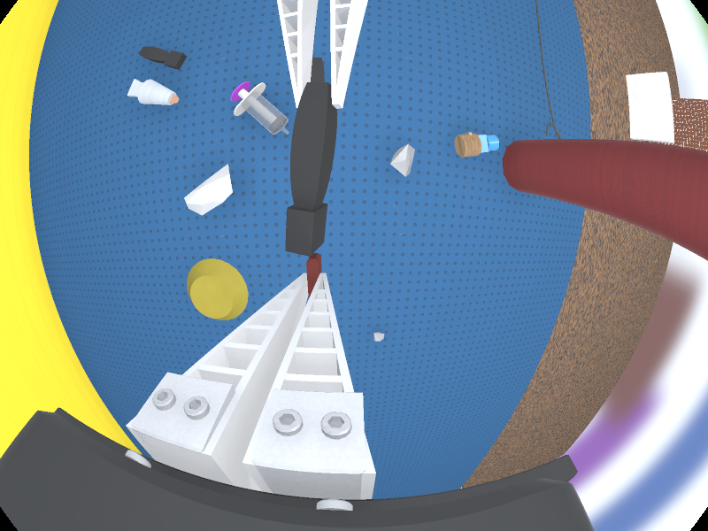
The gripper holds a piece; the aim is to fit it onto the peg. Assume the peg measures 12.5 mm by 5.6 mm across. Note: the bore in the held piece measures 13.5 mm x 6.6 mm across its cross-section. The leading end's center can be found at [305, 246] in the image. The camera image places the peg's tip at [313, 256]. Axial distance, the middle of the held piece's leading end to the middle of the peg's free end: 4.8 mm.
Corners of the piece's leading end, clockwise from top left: [284, 251], [301, 237], [324, 242], [310, 256]
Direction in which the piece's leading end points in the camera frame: [-0.13, 0.89, 0.43]
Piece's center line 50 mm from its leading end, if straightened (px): [302, 142]
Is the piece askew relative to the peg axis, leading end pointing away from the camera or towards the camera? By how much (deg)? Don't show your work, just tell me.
Away, 8.4°
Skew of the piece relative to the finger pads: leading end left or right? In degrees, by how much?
Left, 8.6°
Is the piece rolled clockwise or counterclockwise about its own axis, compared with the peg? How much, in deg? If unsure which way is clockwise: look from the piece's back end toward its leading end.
Clockwise, 12.0°
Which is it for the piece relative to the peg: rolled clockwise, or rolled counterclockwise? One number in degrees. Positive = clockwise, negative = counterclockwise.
+12.0
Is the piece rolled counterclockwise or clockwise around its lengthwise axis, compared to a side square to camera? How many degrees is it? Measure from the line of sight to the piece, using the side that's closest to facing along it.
Clockwise, 20.7°
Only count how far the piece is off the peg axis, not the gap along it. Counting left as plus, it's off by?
3.8 mm
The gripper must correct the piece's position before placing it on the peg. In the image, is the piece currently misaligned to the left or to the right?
To the left
